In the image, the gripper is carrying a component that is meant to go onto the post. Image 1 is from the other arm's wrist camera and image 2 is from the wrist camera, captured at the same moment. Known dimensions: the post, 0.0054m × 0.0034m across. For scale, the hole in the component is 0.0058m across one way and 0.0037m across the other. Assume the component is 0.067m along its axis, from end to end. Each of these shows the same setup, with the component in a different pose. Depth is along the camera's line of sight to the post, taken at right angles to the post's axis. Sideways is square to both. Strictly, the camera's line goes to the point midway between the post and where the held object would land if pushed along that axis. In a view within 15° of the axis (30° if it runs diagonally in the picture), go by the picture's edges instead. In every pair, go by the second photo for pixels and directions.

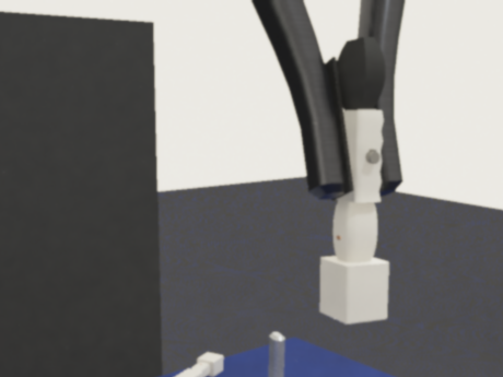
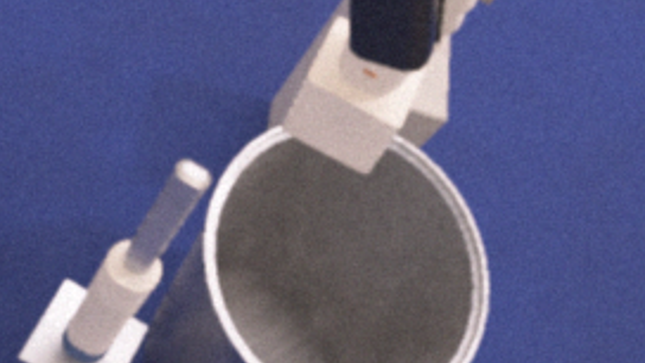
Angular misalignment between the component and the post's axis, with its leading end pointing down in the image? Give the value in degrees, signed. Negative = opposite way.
+2
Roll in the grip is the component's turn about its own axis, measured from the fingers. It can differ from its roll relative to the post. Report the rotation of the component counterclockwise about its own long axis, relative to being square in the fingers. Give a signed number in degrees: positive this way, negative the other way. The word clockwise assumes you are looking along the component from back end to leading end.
0
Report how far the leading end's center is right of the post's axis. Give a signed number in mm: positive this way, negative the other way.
+19.1
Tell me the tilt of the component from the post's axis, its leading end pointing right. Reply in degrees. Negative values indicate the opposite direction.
+4
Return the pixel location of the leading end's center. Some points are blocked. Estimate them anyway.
(338, 120)
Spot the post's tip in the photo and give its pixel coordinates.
(195, 171)
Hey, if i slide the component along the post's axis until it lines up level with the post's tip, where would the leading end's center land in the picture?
(319, 143)
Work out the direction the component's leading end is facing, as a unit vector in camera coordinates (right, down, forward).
[-0.28, 0.61, 0.74]

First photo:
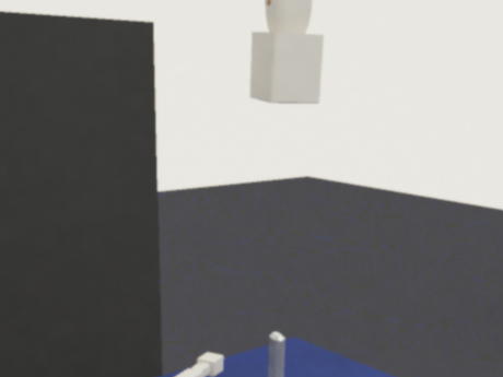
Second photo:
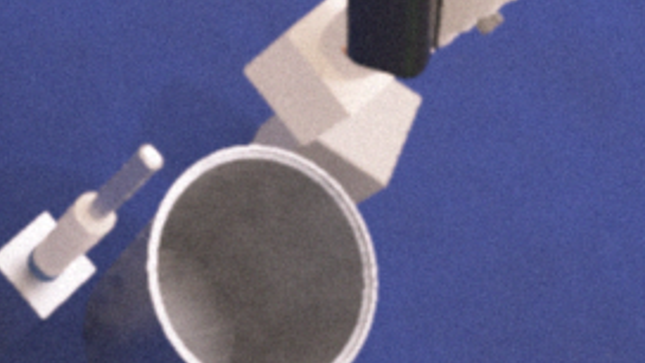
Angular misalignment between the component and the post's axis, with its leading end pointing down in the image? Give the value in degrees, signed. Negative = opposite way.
-2
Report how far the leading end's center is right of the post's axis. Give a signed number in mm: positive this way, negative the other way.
+3.5
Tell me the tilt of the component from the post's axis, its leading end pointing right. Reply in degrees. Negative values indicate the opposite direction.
-2
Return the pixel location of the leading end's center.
(298, 86)
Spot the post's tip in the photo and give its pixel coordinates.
(152, 155)
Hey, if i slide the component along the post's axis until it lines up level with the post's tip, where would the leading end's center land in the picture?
(165, 202)
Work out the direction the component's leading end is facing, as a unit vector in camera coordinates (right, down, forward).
[-0.47, 0.45, 0.76]

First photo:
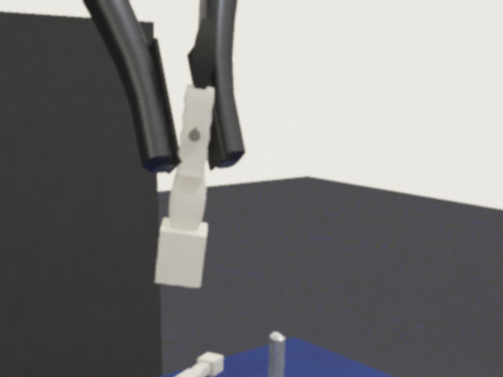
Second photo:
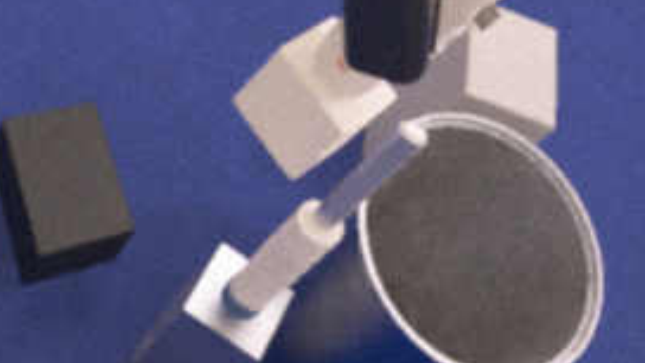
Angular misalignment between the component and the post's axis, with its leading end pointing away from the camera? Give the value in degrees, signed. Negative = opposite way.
-7
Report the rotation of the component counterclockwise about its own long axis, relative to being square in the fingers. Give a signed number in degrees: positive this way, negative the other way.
-24
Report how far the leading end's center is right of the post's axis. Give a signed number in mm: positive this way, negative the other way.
-15.2
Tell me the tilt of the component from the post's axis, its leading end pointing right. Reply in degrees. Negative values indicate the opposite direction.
-4
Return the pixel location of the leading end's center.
(288, 122)
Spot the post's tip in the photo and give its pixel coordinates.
(415, 130)
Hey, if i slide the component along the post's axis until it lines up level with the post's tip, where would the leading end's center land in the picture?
(258, 158)
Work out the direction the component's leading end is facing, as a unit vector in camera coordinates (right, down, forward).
[-0.50, 0.58, 0.65]
